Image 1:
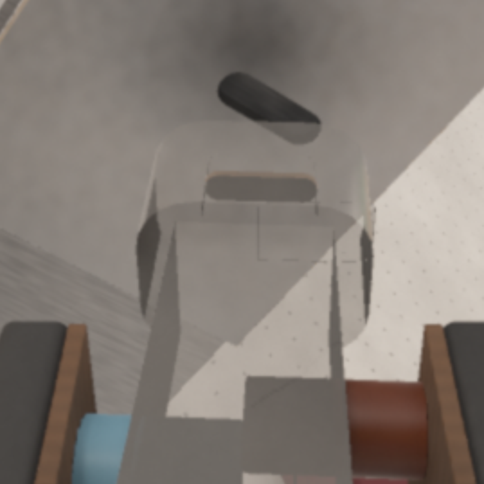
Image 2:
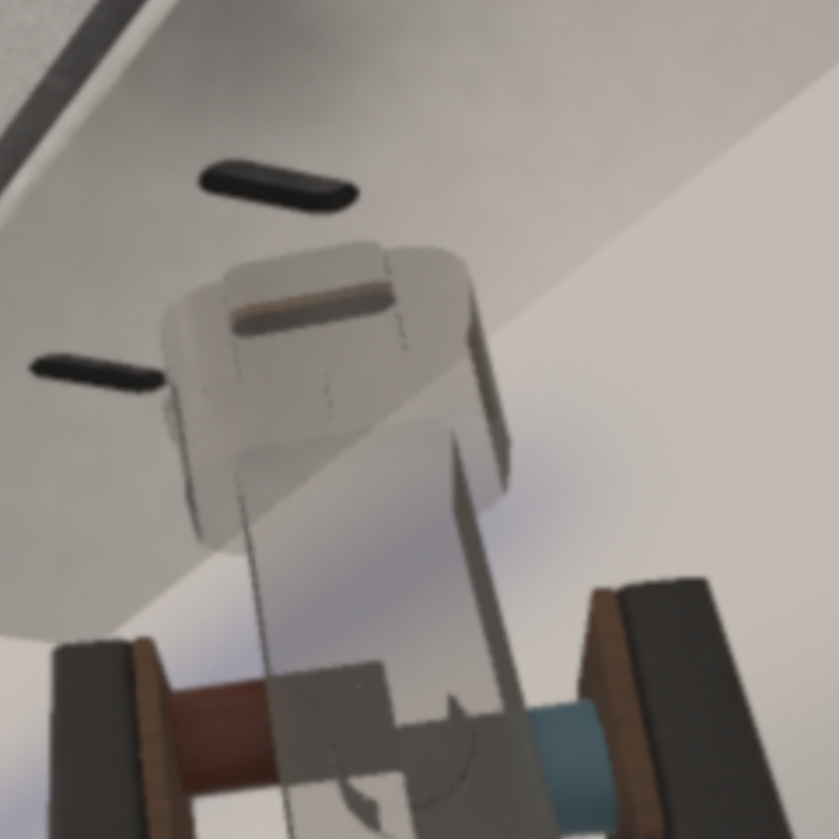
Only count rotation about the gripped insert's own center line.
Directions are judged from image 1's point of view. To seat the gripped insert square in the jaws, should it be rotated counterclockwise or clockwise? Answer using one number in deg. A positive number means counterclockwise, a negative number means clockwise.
0
